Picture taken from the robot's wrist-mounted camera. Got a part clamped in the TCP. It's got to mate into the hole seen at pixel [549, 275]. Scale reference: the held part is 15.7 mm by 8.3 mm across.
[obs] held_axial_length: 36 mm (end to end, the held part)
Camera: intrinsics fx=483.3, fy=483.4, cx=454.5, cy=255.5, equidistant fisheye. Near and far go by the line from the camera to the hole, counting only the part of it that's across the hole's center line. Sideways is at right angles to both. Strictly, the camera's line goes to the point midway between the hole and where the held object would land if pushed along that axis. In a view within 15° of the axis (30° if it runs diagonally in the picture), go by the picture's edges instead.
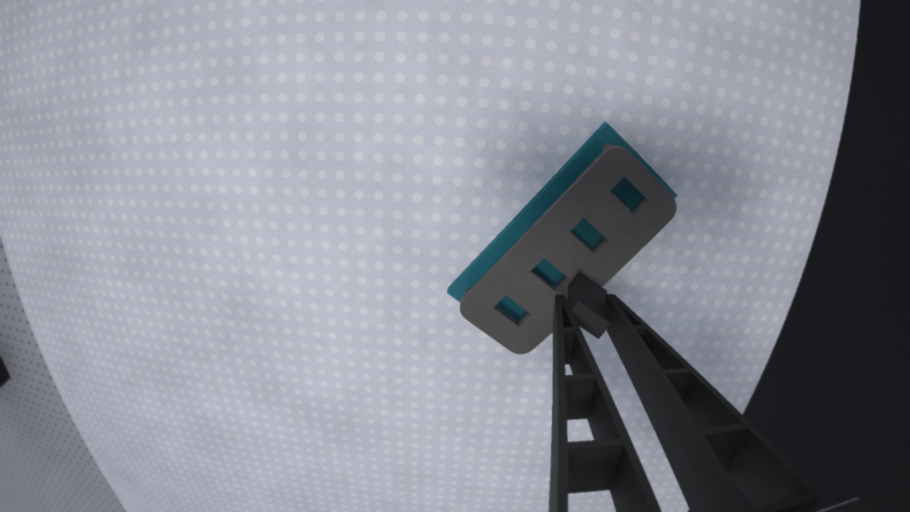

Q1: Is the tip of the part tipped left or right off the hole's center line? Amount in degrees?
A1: right, 7°

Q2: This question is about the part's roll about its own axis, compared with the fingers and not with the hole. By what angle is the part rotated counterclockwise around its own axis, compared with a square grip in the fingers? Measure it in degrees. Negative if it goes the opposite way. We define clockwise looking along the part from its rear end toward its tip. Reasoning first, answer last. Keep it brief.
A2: Across its tip, its midline runs from (573, 278) to (601, 297)
Square in the fingers, that would run from (570, 286) to (604, 289)
So it's rolled about 31° clockwise
So: -31

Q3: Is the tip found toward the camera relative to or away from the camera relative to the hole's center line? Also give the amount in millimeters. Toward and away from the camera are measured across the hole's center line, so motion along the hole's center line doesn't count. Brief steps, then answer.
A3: Tip at (587, 287), hole at (549, 275)
Gap along the axis ≈ 9.8 mm
Pushed straight in, it lands at (583, 277)
Its miss has a component of 12.9 px away from the camera
Scale that way ≈ 1.88 px/mm
Offset = 12.9 / 1.88 = 6.9 mm
So: away, 6.9 mm

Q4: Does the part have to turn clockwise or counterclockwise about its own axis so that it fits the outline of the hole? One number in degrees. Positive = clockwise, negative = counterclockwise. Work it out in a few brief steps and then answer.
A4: Across its tip, its midline runs from (573, 278) to (601, 297)
Matched to the hole, that would run from (575, 275) to (599, 299)
So it's rolled about 10° counterclockwise
So: 10

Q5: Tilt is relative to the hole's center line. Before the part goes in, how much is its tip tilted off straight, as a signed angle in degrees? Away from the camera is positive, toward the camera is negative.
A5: +12°
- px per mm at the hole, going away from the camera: 1.9
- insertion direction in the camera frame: [0.05, -0.43, 0.90]
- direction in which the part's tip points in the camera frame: [0.24, -0.28, 0.93]
